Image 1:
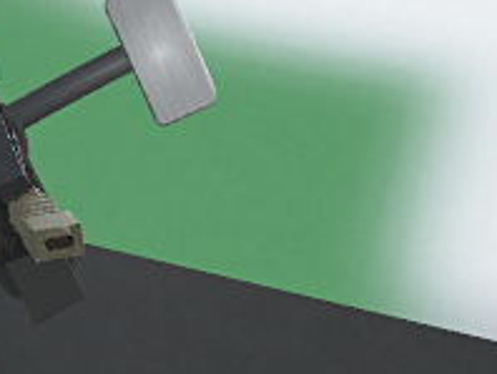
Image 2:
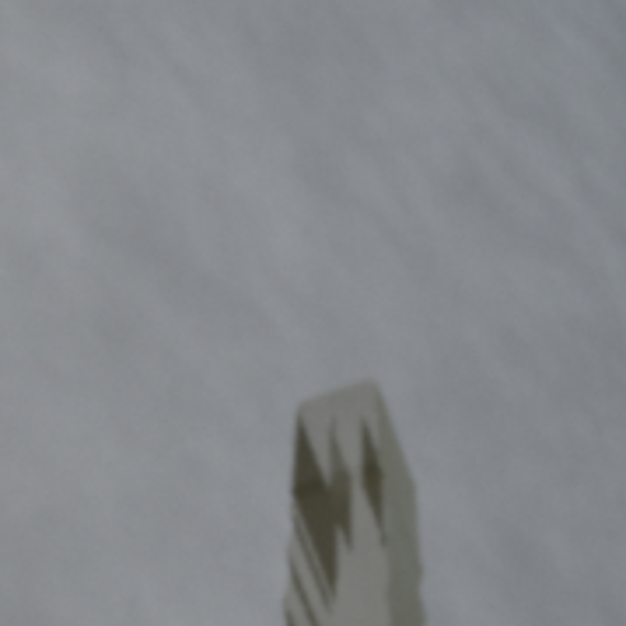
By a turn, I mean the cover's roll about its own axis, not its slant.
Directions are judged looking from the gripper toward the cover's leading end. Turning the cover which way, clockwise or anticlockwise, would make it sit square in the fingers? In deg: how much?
19.4° clockwise
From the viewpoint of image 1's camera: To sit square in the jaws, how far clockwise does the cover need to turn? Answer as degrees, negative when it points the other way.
-19.4
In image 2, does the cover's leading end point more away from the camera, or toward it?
away
